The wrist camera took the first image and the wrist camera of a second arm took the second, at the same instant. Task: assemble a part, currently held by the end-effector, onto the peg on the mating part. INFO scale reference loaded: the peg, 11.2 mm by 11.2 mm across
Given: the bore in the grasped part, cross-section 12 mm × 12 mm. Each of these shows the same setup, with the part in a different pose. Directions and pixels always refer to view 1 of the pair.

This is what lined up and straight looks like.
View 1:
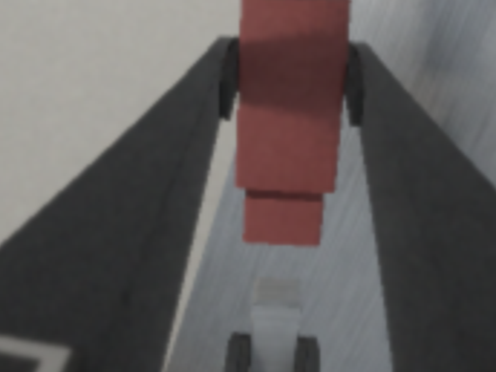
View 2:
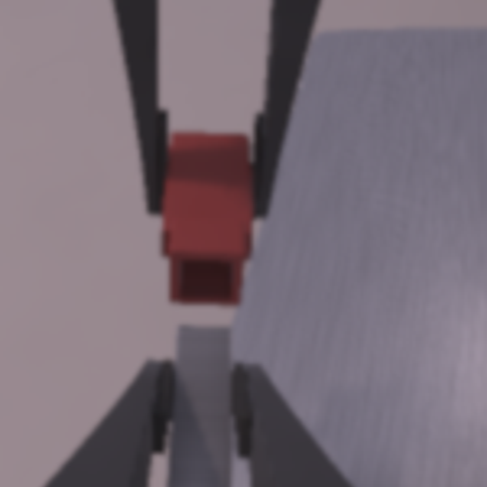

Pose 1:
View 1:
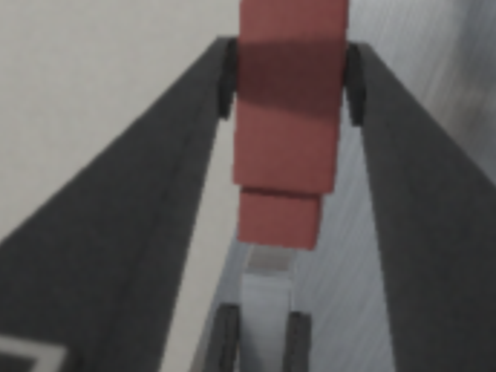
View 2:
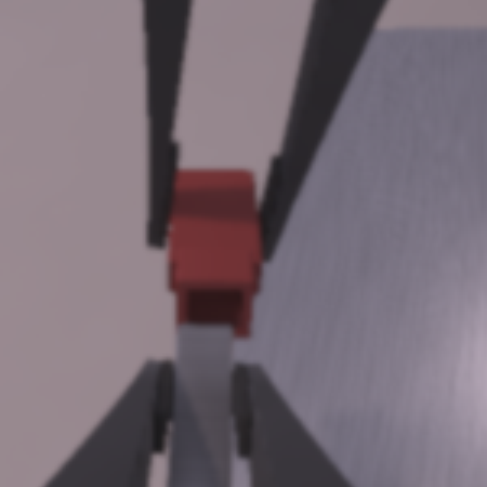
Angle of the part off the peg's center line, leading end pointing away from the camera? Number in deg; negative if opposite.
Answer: -6.0

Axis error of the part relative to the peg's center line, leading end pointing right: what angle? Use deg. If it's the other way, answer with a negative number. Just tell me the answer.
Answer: -0.3

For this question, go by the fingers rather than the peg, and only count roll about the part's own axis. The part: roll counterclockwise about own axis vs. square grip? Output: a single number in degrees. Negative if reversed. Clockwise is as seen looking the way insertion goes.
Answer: -7.4
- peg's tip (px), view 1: (270, 257)
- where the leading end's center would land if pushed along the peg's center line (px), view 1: (279, 260)

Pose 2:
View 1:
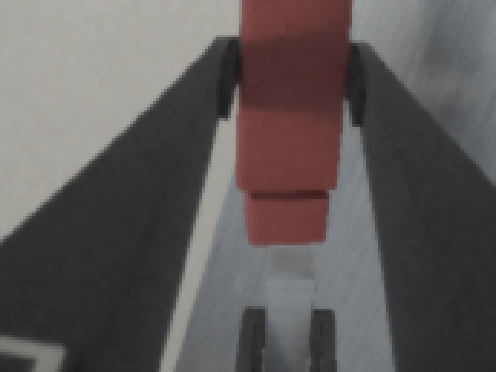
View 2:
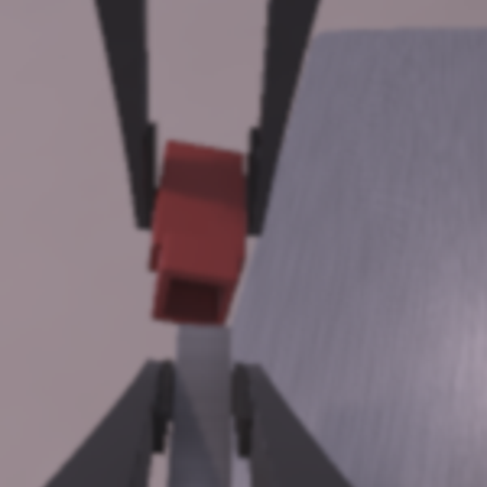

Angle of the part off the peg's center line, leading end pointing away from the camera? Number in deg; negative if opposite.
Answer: -0.1

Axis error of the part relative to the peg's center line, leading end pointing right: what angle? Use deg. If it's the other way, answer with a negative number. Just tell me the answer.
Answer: -1.0

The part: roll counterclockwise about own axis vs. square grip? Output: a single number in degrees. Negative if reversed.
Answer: 9.0
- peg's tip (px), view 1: (292, 259)
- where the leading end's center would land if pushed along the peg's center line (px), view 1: (280, 261)

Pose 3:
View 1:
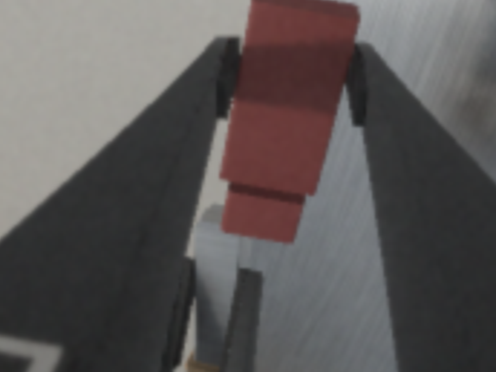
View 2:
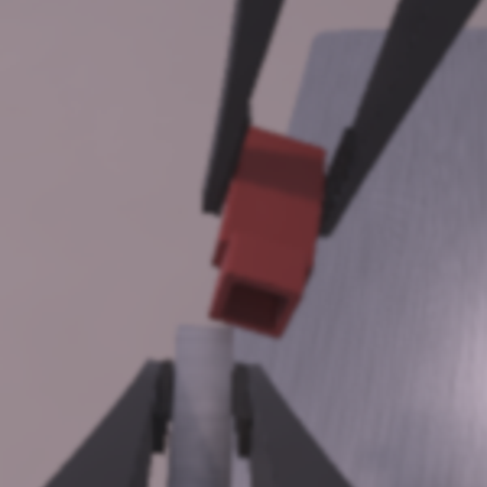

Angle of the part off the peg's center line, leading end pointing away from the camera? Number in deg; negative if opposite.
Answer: 6.5

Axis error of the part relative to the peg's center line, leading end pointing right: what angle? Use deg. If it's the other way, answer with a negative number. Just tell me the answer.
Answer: -7.7

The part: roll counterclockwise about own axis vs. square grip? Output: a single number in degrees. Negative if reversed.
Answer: -0.4
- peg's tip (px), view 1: (224, 215)
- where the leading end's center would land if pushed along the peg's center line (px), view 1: (258, 234)

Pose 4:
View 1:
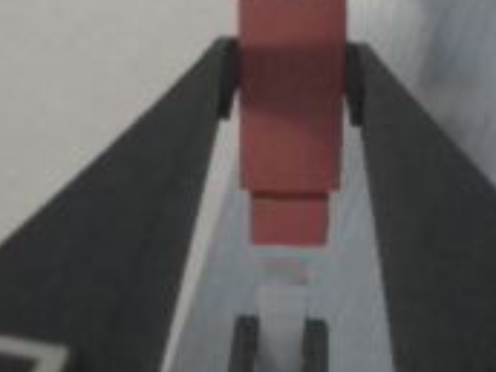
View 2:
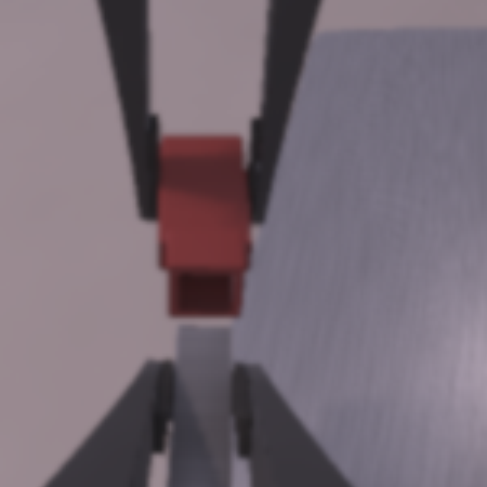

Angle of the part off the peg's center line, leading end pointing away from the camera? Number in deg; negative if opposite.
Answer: 1.7

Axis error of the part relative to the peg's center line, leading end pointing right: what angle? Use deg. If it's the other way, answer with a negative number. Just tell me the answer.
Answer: 2.1

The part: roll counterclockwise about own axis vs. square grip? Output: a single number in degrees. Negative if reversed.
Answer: 0.0
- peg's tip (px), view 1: (285, 267)
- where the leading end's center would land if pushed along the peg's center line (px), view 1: (285, 271)
